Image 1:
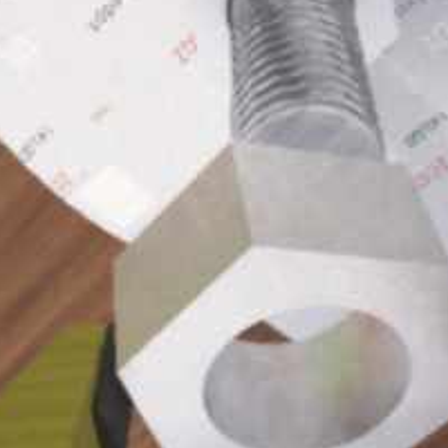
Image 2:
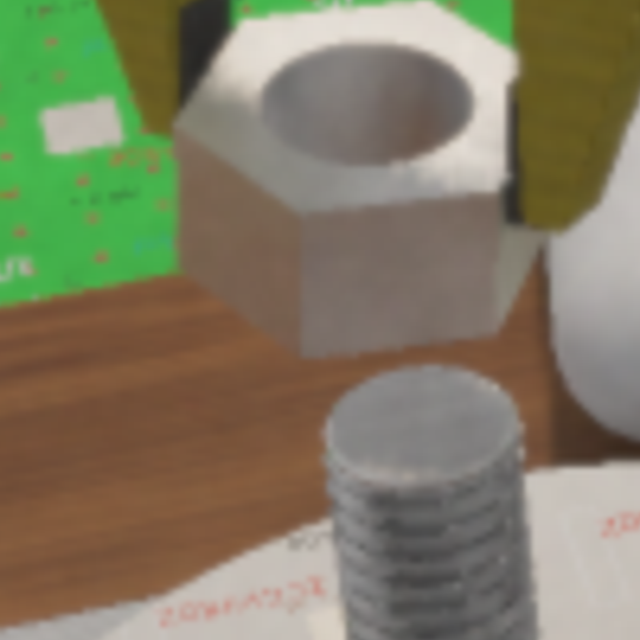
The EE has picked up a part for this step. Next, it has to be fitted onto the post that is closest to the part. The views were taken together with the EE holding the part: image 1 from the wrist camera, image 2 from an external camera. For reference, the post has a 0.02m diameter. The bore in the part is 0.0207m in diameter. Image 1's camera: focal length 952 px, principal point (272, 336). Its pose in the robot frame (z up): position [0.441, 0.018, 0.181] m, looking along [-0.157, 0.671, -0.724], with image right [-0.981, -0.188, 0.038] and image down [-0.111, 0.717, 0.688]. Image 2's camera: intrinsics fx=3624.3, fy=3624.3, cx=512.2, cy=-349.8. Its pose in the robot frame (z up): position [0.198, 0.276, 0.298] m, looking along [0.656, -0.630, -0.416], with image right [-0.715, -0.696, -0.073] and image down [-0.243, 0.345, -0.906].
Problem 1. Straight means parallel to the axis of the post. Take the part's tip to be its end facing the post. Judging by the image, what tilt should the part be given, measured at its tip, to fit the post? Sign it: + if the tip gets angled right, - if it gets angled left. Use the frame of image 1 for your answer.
6°
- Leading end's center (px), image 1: (281, 275)
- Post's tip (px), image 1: (309, 175)
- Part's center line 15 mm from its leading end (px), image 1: (304, 371)
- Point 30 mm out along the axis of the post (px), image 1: (328, 341)
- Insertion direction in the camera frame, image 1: [-0.04, -0.69, 0.72]
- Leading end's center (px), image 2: (367, 246)
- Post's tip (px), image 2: (420, 421)
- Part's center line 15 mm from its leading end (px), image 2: (367, 119)
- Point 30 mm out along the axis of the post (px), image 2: (394, 163)
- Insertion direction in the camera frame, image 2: [0.07, 0.91, 0.42]
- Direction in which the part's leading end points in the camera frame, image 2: [-0.02, 0.88, 0.47]
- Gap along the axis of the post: 19.2 mm
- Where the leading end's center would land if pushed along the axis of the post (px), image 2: (384, 409)
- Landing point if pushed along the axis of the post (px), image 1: (274, 177)
